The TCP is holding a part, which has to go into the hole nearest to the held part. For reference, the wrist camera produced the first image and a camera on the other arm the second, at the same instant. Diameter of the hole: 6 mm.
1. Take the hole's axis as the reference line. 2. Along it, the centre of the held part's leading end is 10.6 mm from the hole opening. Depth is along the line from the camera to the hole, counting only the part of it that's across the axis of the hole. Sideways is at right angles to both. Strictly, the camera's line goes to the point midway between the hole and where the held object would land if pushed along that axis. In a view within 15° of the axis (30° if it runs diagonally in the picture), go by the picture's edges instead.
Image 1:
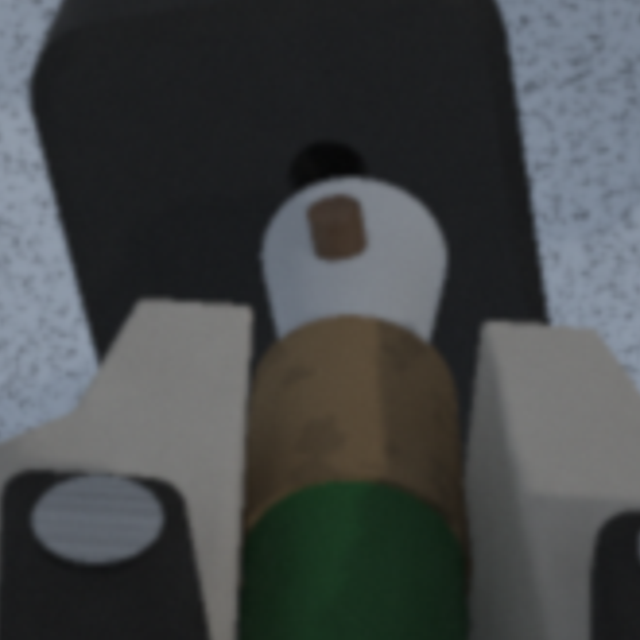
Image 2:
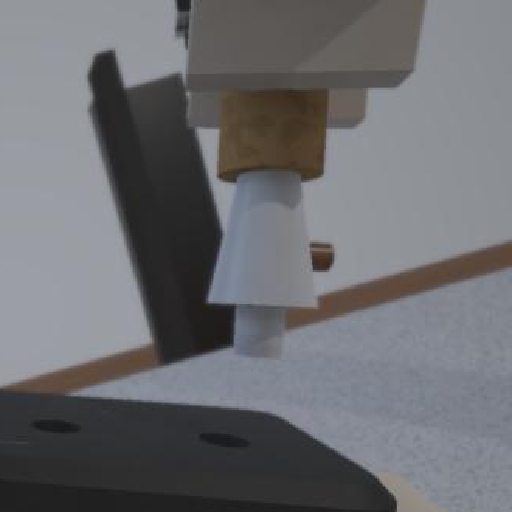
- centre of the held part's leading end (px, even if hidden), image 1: [353, 213]
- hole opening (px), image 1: [327, 177]
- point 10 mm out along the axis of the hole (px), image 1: [330, 243]
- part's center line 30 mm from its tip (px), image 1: [352, 518]
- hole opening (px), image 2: [223, 439]
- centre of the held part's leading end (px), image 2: [257, 356]
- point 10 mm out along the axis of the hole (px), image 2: [231, 357]
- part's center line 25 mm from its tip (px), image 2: [270, 137]
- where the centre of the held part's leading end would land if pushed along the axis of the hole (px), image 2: [248, 446]
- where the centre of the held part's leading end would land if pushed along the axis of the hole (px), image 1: [348, 145]
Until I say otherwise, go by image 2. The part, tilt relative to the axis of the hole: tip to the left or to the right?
right
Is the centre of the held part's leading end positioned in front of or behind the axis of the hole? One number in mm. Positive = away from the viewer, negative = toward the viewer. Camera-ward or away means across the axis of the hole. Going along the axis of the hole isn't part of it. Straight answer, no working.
-1.1
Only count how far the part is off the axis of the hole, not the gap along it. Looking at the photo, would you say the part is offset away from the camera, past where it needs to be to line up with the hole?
No
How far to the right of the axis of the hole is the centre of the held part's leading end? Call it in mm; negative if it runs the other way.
2.9
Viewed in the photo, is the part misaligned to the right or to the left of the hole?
Right
